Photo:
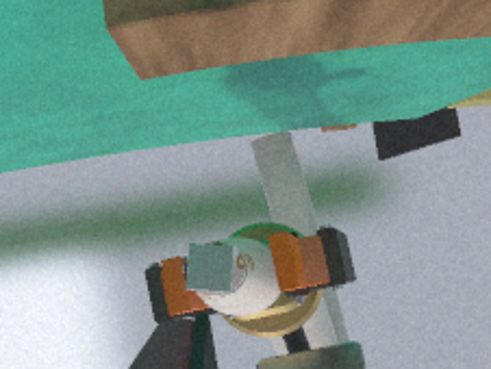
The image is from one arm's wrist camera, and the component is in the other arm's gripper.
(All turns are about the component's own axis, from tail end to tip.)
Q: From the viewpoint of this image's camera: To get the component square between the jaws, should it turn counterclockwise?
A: Yes
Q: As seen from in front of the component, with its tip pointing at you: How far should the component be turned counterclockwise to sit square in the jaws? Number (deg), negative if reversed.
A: 16
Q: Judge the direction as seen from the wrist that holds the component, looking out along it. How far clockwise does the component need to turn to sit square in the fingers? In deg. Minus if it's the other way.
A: 16
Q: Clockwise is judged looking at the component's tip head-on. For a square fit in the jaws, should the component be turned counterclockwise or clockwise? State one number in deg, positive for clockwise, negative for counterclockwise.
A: -16
